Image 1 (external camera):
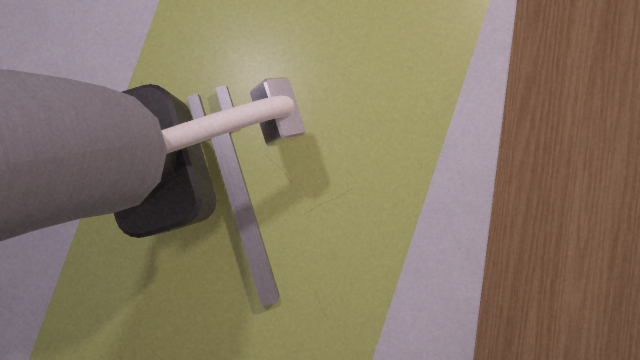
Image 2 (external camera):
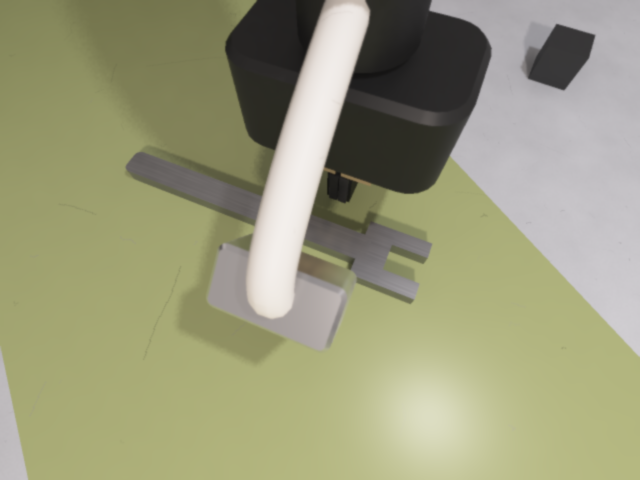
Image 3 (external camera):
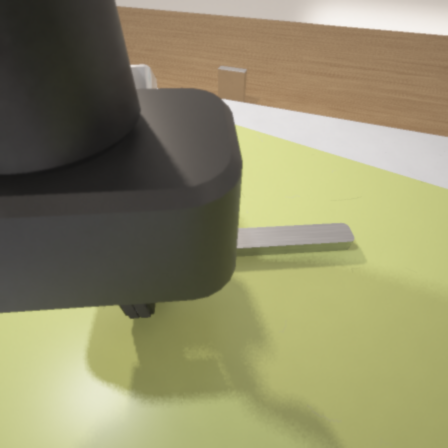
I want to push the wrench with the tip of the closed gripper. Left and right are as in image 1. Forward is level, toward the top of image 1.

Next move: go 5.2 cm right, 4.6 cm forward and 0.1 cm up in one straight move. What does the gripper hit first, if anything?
The wrench
